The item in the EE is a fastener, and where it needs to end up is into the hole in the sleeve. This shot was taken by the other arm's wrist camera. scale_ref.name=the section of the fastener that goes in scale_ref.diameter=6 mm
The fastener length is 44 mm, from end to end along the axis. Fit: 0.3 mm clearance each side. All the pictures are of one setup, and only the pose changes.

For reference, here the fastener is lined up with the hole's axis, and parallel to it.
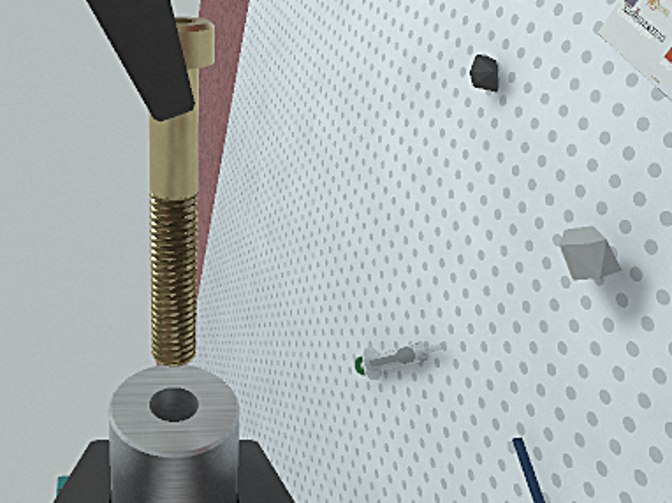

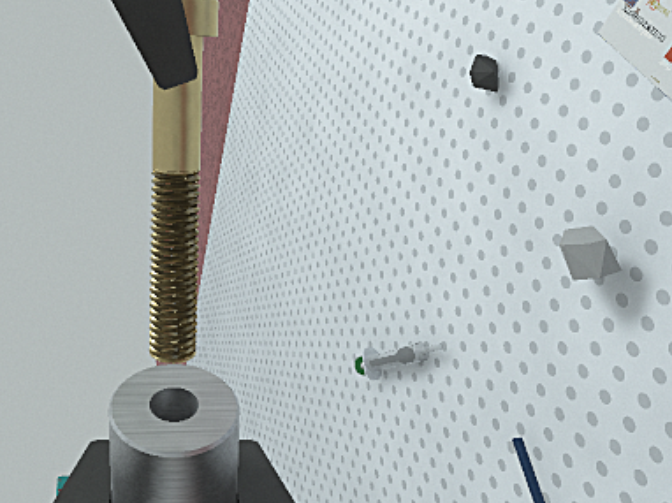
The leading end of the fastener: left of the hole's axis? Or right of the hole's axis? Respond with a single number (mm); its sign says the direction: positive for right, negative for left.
-0.2
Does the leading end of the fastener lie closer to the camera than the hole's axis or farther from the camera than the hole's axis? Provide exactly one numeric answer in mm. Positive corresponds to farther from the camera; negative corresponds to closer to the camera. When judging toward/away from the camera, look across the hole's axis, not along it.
-4.3
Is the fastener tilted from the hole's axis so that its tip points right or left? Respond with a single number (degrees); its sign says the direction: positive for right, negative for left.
-1

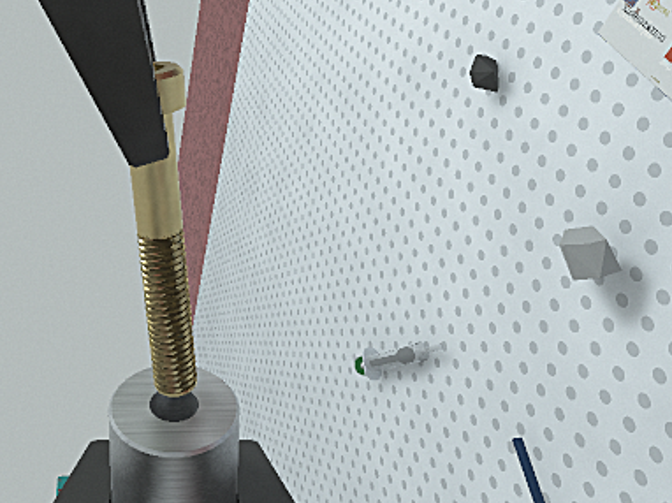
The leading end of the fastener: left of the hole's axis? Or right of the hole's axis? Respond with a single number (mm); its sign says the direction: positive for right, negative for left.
+0.3
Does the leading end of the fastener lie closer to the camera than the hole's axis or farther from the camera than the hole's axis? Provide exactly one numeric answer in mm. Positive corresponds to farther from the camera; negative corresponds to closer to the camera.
+1.2
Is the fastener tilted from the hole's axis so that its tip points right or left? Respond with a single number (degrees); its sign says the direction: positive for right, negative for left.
+5

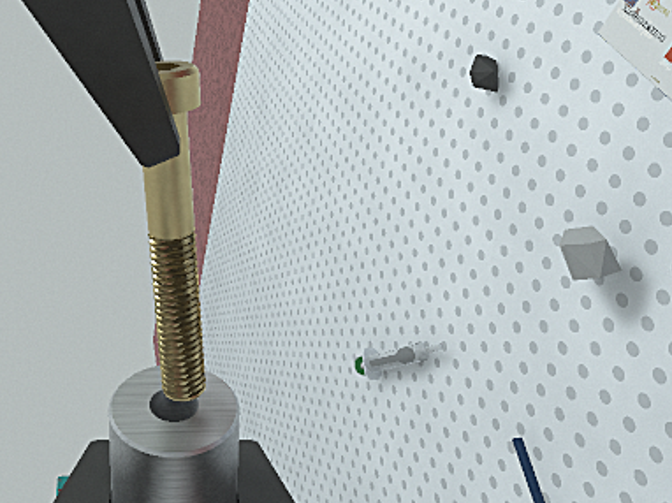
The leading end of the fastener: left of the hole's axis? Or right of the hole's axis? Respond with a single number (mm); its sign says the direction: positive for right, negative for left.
+1.4
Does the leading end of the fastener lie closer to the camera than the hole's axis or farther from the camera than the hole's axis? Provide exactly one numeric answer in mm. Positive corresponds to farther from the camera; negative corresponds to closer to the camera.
0.0
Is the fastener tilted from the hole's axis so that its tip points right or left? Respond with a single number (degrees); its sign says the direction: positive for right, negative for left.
+4

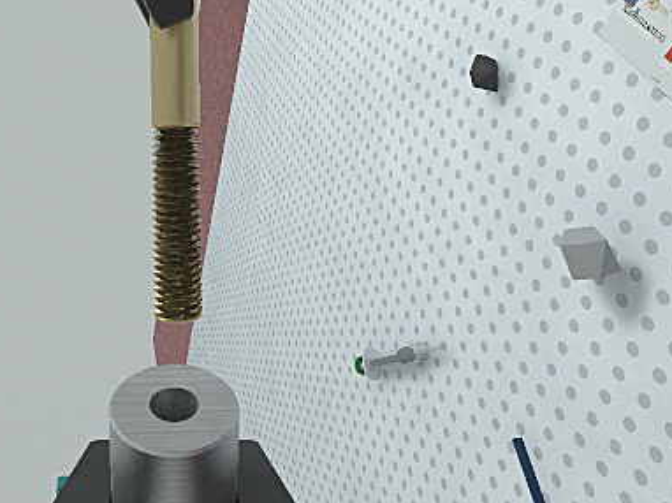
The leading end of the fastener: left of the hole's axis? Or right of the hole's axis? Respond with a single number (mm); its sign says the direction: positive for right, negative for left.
+0.5
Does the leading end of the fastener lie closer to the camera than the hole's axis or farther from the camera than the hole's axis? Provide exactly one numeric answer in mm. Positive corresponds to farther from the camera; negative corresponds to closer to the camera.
-4.4
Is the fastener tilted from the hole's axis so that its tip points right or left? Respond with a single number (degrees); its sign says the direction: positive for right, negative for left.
+1

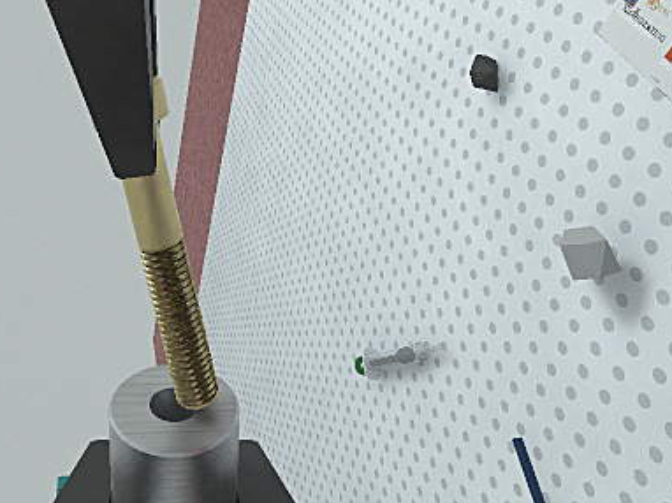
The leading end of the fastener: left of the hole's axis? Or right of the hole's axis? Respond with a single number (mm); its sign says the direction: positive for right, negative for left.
+3.2
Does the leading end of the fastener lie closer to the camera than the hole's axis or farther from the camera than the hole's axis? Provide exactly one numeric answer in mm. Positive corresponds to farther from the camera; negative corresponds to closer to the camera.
+0.1
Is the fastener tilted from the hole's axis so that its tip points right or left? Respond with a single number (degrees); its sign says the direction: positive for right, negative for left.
+12

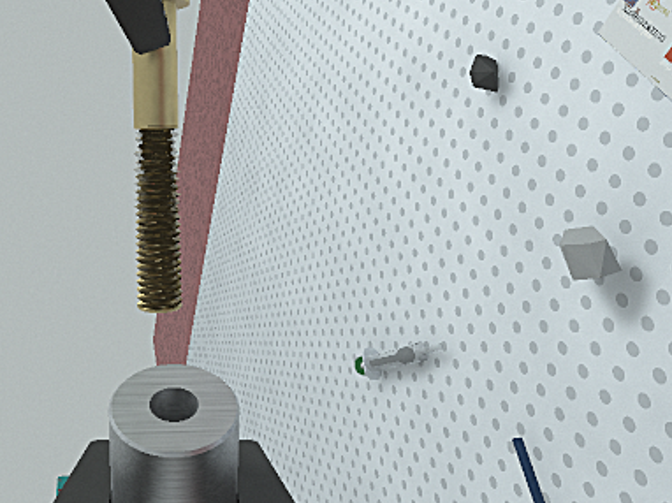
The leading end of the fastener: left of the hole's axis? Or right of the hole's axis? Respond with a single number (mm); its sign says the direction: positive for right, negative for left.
-1.8
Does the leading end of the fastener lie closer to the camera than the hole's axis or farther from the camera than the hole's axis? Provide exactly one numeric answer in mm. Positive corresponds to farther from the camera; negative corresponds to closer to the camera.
+0.1
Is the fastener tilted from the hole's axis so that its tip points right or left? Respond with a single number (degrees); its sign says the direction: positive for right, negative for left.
+1

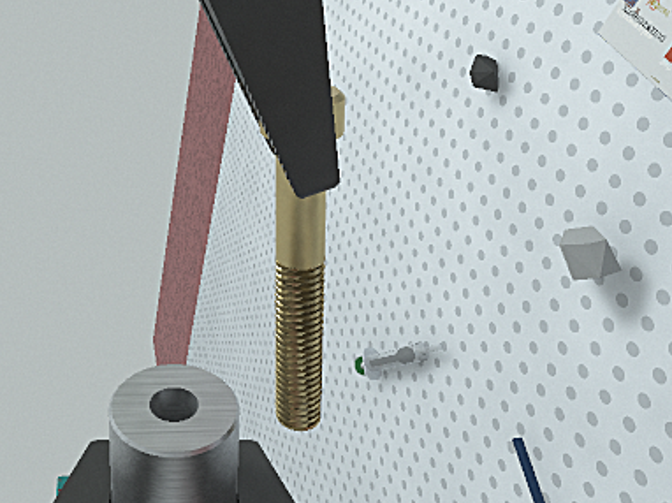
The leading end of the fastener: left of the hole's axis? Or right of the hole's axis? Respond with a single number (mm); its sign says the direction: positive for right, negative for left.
+16.4
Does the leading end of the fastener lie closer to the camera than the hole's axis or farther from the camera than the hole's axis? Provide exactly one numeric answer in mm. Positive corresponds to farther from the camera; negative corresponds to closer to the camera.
-1.4
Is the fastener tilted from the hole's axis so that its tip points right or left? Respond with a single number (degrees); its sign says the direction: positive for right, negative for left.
+3
